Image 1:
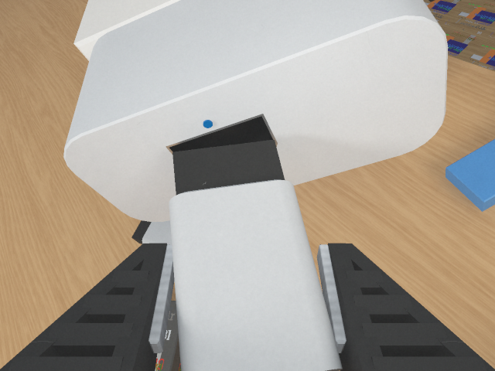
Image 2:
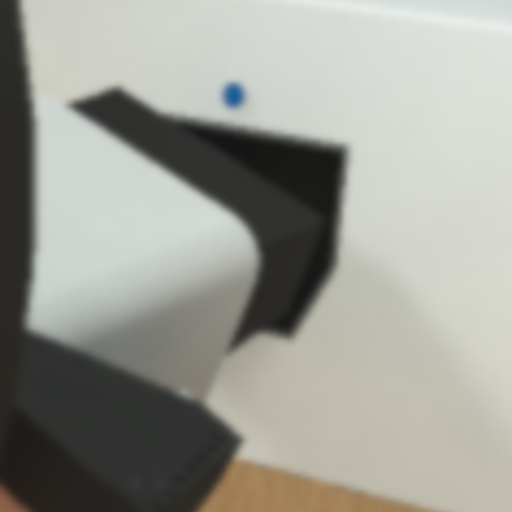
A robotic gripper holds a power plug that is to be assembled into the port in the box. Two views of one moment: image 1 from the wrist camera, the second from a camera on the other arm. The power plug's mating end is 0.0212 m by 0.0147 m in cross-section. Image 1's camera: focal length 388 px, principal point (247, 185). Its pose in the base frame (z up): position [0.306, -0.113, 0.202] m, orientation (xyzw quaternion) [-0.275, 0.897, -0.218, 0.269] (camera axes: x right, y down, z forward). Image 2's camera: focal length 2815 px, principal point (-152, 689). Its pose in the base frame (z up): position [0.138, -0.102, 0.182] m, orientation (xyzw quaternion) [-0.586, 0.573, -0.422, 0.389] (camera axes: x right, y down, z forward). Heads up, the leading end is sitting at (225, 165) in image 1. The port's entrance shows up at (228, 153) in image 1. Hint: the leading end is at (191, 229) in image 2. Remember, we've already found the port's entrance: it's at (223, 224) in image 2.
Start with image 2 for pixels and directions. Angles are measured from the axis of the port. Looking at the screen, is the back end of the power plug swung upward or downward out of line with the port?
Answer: downward
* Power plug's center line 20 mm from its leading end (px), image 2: (40, 291)
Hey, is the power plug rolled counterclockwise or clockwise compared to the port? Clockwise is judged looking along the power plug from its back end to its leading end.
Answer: Clockwise
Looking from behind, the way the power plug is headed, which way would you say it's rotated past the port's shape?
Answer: Clockwise.
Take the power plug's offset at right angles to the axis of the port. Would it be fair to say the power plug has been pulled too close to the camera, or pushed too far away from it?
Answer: pushed
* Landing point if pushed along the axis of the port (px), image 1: (224, 155)
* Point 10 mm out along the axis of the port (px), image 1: (229, 189)
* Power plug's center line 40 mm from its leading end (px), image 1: (257, 357)
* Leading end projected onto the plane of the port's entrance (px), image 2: (213, 225)
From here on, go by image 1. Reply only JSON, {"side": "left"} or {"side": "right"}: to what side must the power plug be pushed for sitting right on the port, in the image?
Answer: {"side": "right"}
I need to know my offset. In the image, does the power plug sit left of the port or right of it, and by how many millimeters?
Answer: Left of it, 1 mm
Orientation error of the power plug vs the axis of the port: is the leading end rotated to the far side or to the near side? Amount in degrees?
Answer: Near side, 6°
